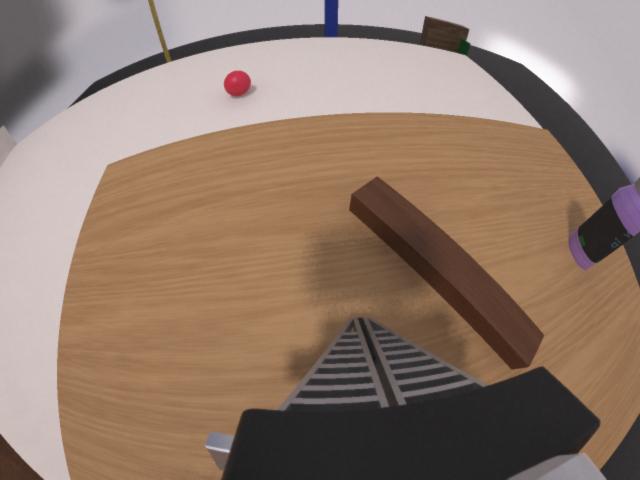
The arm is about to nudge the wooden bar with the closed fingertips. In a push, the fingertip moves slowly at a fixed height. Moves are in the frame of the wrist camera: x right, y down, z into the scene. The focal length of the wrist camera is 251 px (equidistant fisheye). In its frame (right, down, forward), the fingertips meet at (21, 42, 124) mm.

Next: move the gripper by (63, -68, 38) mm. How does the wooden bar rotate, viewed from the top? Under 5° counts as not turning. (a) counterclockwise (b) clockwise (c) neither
b

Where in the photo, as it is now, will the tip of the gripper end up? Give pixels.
(438, 203)

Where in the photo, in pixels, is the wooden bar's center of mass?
(451, 272)

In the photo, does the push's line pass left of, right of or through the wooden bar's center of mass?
Left of it

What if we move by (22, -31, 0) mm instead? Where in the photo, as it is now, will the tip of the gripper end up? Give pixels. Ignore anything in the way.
(403, 262)

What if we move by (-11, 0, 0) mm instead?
(337, 321)
